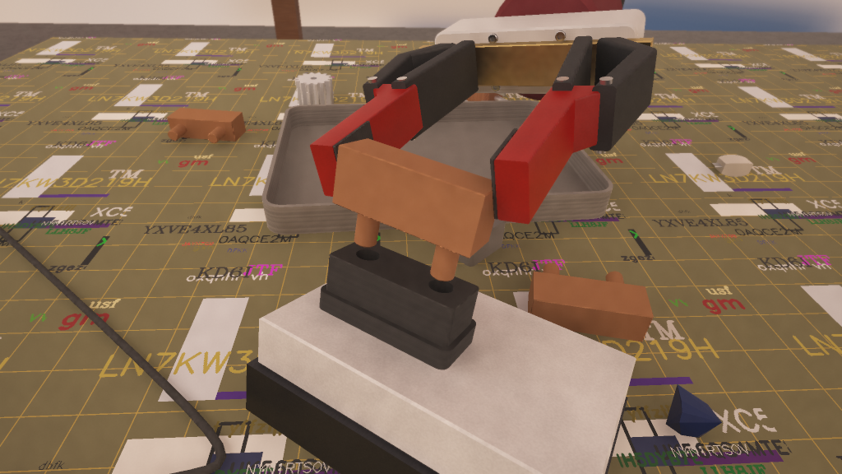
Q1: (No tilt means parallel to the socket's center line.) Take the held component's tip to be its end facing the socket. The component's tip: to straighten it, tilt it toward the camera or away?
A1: Toward, by 2°.
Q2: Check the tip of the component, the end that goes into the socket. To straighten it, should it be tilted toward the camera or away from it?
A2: Toward the camera
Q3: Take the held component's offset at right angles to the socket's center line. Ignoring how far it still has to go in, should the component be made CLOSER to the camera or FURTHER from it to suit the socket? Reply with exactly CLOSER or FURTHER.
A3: FURTHER
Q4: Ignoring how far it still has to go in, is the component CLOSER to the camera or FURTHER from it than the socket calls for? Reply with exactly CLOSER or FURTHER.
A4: CLOSER
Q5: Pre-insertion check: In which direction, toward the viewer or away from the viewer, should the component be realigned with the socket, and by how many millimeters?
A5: Away from the viewer, 3.2 mm
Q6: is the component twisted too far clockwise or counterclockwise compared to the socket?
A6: counterclockwise
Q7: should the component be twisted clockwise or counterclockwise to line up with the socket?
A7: clockwise
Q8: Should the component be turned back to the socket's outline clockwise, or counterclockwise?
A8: clockwise
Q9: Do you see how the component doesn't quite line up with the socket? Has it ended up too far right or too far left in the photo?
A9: It's ended up too far left.
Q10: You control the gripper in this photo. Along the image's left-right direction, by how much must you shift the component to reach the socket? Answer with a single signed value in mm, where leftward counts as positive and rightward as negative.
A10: -1.0 mm
